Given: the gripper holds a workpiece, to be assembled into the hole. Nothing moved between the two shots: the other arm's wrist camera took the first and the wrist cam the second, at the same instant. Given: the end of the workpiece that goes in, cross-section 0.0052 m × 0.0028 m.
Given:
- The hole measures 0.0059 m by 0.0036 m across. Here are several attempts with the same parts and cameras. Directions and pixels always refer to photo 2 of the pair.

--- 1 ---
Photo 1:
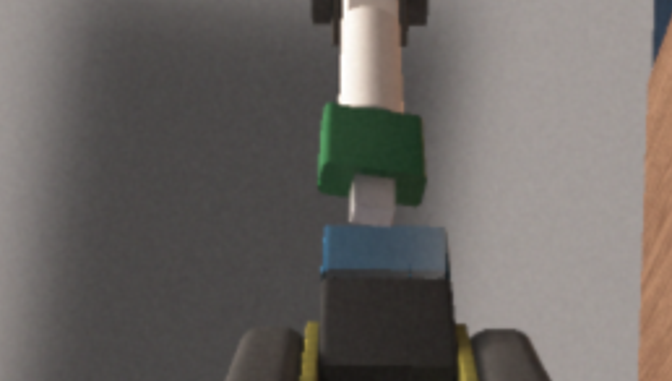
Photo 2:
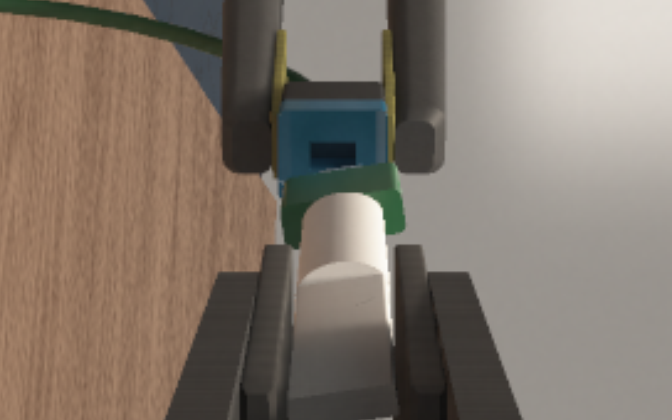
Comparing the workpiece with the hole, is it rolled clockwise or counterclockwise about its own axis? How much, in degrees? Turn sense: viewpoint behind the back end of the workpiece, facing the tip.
Counterclockwise, 9 deg
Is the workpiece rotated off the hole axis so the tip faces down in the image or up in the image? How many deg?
0 deg
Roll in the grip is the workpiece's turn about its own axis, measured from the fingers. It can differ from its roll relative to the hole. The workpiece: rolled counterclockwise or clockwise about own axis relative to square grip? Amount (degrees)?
Counterclockwise, 9 deg
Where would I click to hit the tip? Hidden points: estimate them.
[342, 178]

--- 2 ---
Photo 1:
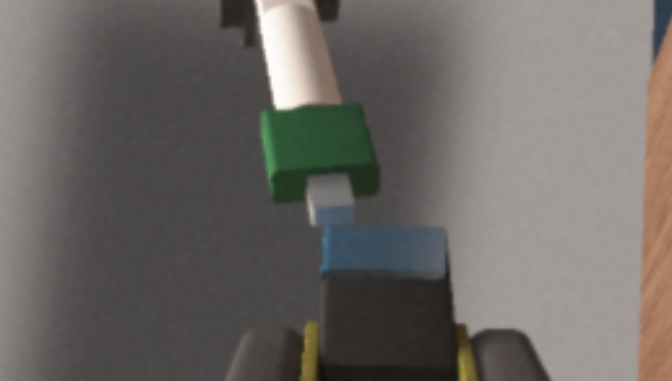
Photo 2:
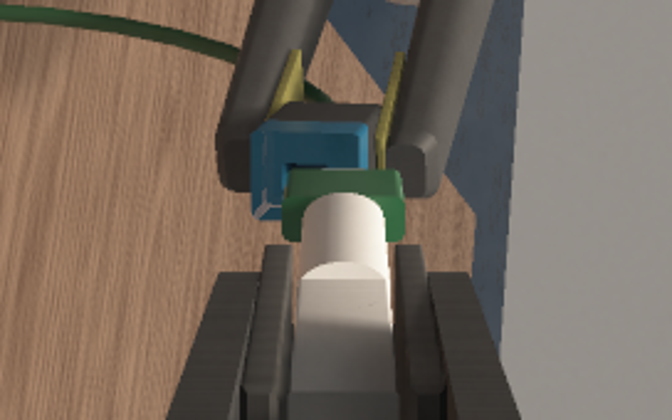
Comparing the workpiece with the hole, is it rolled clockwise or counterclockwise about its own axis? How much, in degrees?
0 deg
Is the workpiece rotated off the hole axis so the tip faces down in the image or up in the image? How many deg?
0 deg
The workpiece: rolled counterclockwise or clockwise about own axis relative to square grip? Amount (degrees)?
0 deg
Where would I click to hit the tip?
[343, 178]

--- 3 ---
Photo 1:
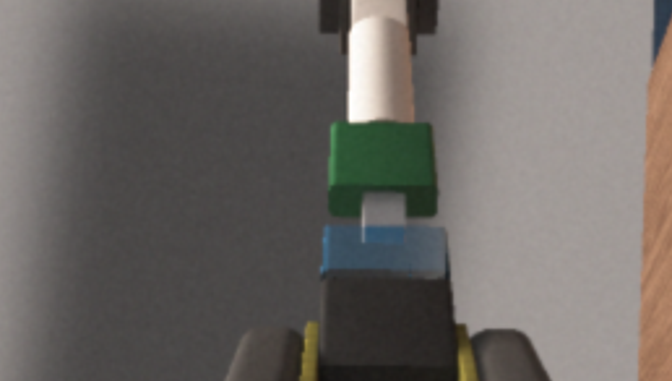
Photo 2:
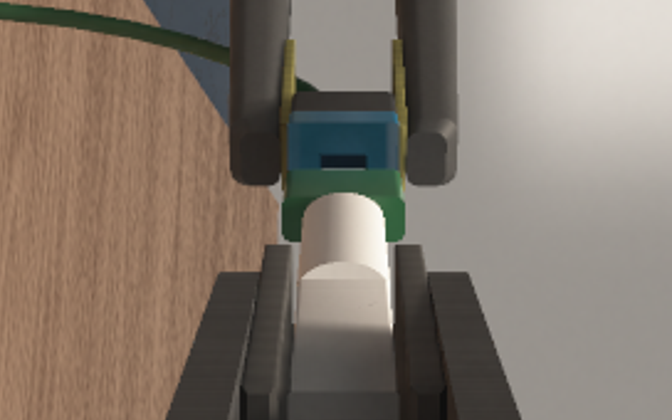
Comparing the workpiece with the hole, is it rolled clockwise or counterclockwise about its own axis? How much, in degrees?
0 deg
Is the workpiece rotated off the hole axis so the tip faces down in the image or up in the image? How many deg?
0 deg
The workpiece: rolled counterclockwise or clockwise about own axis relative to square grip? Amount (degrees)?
0 deg
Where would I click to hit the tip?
[343, 178]

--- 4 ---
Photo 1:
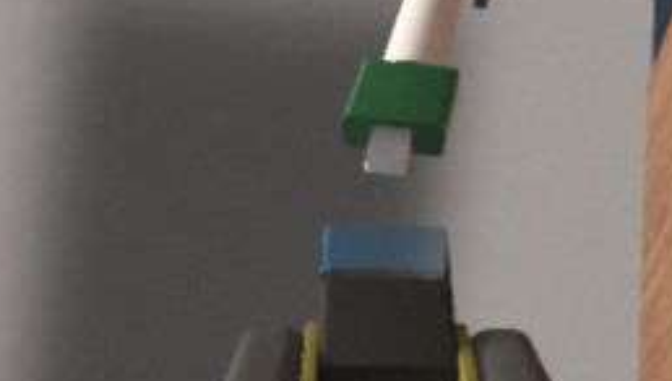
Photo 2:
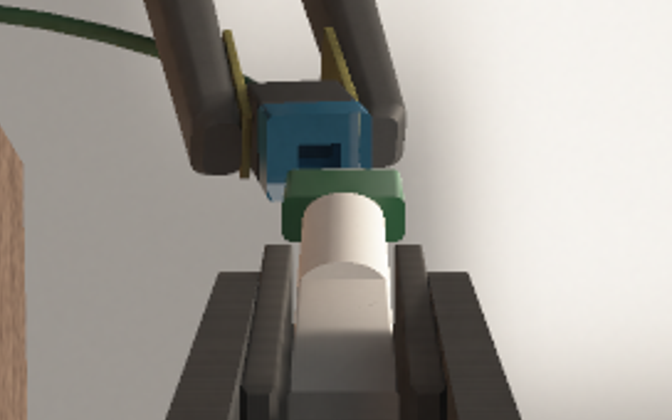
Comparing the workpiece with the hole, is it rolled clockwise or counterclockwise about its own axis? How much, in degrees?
0 deg
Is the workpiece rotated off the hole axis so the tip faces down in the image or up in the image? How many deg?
Down, 2 deg
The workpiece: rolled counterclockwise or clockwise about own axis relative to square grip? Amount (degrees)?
0 deg
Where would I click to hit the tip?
[343, 178]

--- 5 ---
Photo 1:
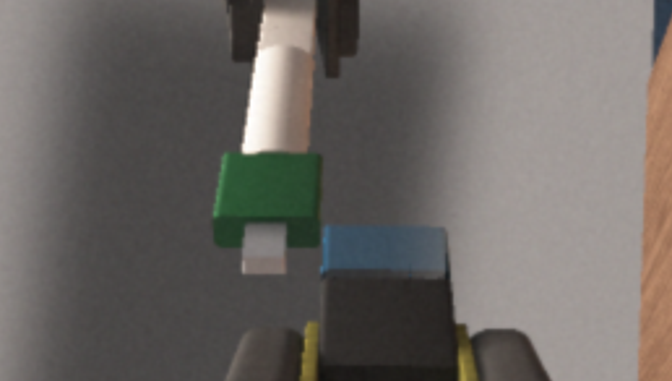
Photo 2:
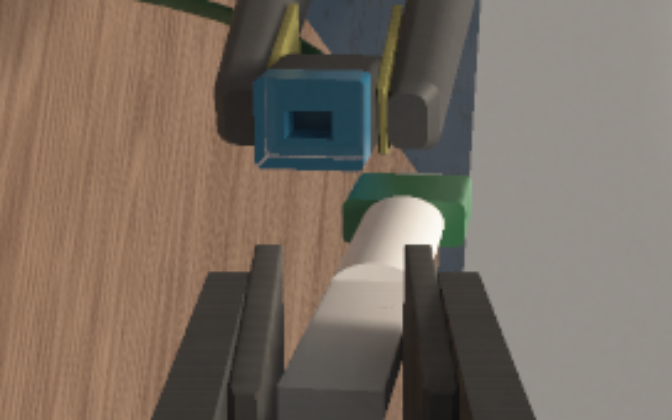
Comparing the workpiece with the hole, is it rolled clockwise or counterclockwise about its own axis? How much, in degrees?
0 deg
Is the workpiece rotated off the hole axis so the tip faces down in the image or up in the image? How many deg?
0 deg
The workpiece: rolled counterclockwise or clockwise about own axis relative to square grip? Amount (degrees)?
0 deg
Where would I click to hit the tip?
[419, 183]
